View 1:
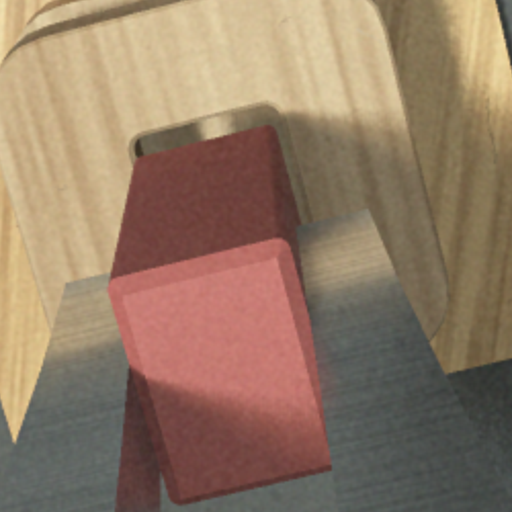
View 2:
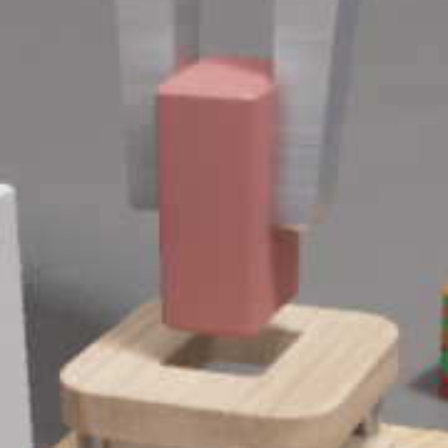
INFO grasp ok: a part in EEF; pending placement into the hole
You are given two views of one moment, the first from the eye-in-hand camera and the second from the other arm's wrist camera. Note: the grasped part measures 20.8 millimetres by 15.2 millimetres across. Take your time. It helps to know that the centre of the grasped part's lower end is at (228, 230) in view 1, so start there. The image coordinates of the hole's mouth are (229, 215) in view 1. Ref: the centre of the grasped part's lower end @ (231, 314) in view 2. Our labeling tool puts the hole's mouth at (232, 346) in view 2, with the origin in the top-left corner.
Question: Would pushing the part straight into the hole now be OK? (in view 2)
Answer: Yes. It's lined up and straight, so slide it straight in.
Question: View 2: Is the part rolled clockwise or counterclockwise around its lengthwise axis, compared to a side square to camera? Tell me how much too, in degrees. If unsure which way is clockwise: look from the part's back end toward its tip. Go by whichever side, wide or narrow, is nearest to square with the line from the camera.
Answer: Clockwise, 21°
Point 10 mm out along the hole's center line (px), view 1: (228, 247)
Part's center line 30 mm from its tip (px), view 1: (228, 349)
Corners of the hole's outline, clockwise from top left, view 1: (130, 140), (276, 103), (326, 289), (183, 324)
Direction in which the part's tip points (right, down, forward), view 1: [0.03, -0.20, 0.98]
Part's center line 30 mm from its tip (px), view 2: (229, 115)
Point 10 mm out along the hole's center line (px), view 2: (232, 283)
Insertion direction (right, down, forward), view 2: [0.02, 0.86, 0.51]
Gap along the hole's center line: 5.2 mm
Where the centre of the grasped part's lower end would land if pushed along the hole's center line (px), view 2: (232, 346)
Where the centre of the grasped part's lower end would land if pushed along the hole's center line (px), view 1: (228, 214)
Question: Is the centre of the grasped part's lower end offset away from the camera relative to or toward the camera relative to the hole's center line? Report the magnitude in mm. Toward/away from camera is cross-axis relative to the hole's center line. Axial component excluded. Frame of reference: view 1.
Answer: Toward, 0.2 mm
